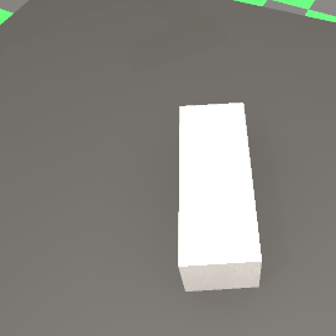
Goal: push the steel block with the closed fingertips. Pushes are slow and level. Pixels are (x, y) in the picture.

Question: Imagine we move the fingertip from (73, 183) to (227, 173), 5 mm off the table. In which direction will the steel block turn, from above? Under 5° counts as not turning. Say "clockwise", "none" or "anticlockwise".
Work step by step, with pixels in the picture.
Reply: In the picture, it goes mostly right.
The center of mass is at (216, 190). Projected to the push's height, it's at (217, 199).
The push's line passes above the center of mass.
Pushing right, above the center of mass, turns it clockwise.
Answer: clockwise
